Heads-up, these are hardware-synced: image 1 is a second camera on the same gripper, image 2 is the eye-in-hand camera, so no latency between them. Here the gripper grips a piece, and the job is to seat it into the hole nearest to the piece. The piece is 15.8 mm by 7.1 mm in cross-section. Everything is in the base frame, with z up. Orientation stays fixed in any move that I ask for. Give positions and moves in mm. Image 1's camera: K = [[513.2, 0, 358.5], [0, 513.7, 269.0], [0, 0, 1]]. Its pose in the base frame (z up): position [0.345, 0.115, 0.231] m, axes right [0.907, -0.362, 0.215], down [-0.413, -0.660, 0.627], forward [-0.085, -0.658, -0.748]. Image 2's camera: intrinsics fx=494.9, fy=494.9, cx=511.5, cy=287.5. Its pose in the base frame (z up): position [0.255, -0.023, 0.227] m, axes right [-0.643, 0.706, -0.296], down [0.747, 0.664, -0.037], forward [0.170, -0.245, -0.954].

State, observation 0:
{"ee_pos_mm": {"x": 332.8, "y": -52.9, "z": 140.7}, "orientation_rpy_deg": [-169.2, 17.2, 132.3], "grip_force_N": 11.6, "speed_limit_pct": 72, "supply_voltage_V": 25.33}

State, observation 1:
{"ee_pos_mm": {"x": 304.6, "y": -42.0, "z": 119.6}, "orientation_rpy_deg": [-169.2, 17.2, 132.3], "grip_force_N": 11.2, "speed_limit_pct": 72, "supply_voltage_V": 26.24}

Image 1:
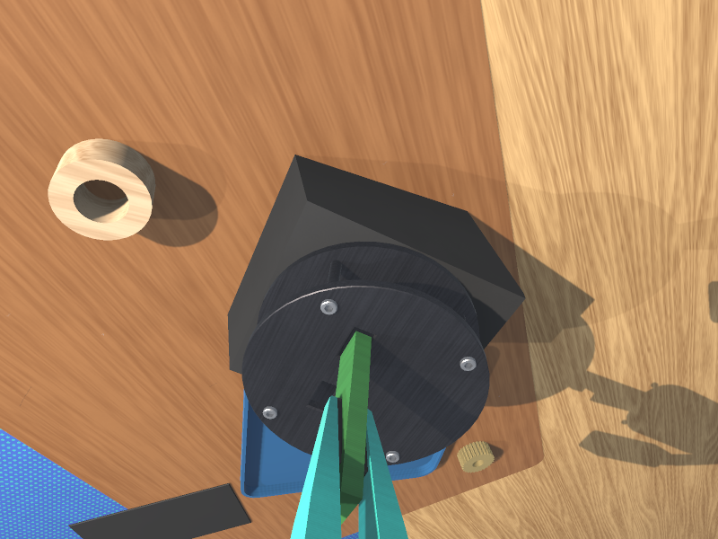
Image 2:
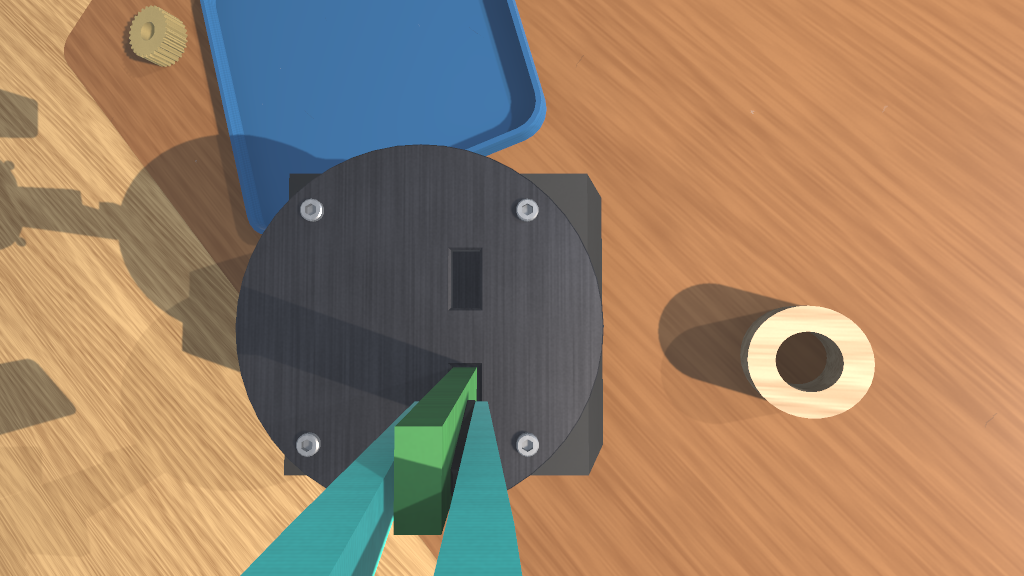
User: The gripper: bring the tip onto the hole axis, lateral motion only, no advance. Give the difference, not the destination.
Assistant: {"x": 0.2, "y": 0.2, "z": 0.0}

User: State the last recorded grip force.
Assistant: 11.2 N

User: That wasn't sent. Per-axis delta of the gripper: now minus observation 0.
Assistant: {"x": -28.2, "y": 10.9, "z": -21.1}
